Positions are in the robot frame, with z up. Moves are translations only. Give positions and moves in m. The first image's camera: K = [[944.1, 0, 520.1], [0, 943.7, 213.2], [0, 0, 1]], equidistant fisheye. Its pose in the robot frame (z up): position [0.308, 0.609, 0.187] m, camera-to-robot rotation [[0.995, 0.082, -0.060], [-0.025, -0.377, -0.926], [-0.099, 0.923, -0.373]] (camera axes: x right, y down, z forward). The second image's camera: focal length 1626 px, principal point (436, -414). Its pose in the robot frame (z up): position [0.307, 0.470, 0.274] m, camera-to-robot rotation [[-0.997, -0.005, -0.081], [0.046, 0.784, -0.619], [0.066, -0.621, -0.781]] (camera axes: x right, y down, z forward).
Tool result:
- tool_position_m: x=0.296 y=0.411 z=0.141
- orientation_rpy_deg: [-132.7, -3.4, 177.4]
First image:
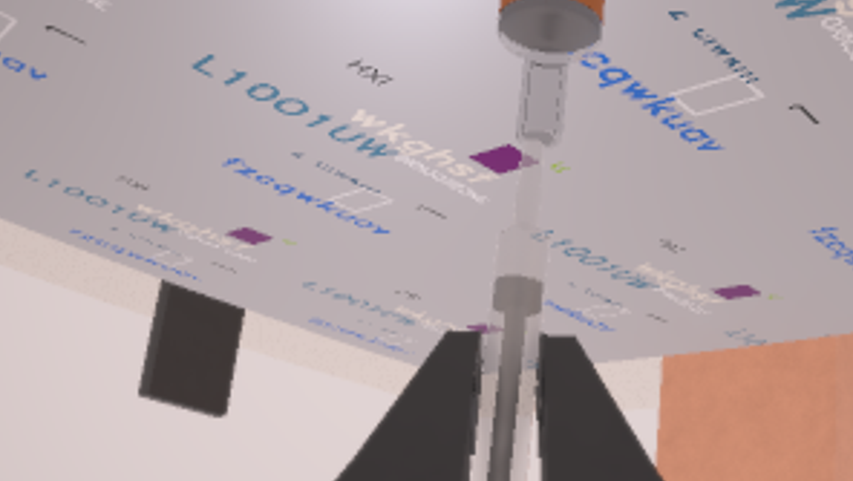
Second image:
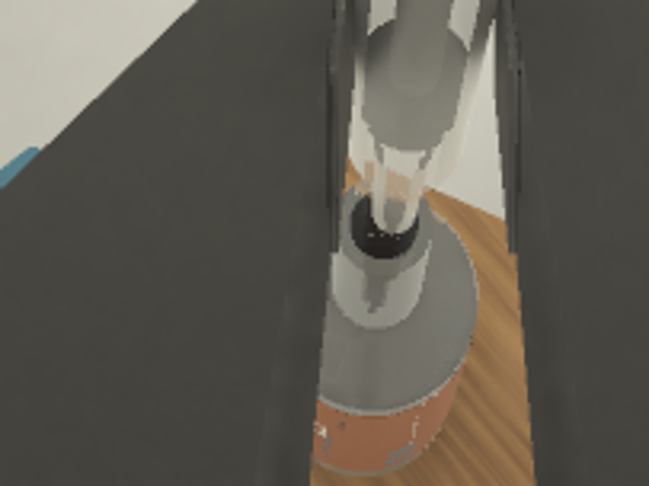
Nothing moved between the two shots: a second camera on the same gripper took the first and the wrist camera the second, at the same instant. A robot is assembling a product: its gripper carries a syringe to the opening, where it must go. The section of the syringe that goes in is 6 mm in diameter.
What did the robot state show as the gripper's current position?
x=0.296 y=0.411 z=0.141

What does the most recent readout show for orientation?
[-132.7, -3.4, 177.4]
